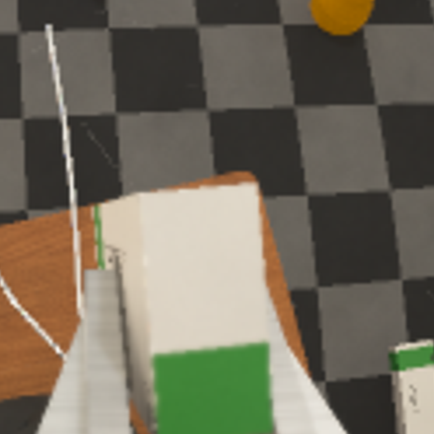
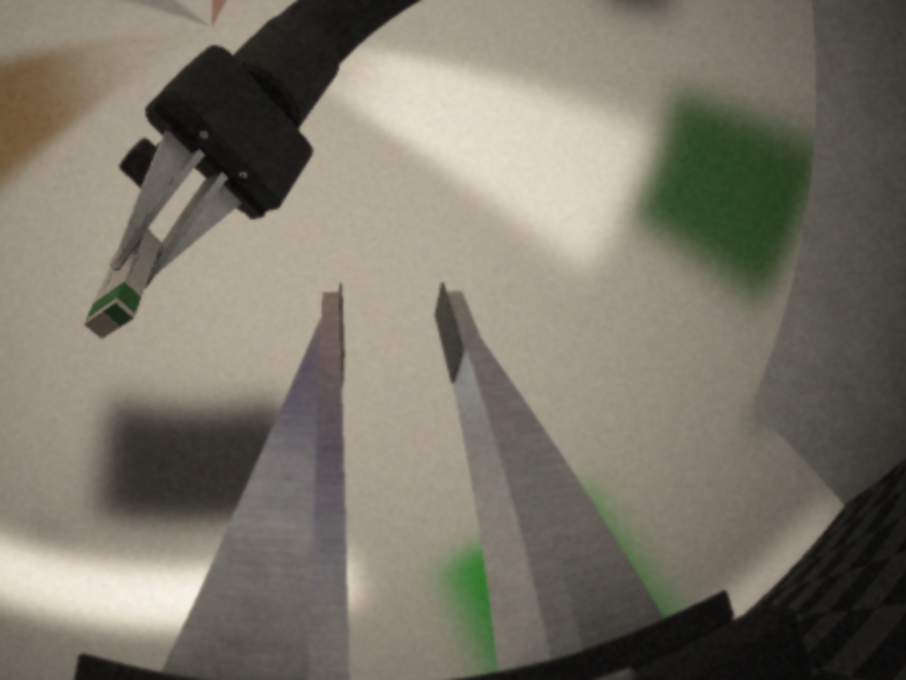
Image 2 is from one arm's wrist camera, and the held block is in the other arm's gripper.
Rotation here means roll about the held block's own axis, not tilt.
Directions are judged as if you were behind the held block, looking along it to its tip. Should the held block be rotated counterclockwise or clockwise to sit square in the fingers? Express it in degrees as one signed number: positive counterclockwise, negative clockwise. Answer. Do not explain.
-4.8
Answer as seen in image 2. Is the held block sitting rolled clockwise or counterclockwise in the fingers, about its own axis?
clockwise
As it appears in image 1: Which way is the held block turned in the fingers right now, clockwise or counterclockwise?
counterclockwise
